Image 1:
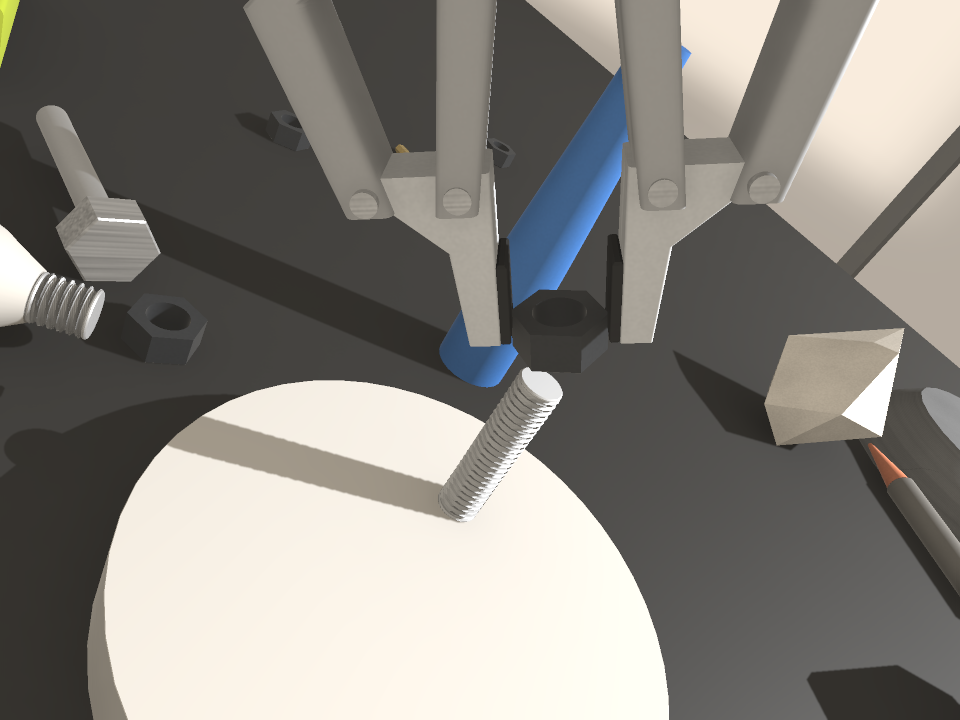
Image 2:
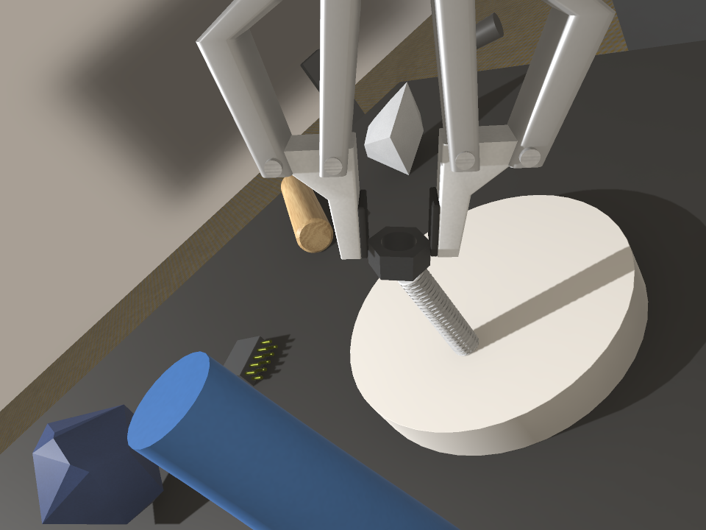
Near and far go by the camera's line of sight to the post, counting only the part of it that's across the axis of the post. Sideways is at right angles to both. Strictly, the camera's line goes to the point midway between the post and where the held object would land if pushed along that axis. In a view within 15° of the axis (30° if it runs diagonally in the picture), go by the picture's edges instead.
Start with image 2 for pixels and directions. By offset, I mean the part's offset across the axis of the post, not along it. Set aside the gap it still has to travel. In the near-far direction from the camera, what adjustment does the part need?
Move it farther from the camera.

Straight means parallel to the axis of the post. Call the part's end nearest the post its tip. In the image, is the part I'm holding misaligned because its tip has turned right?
No

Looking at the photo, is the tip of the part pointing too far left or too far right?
It's pointing too far left.
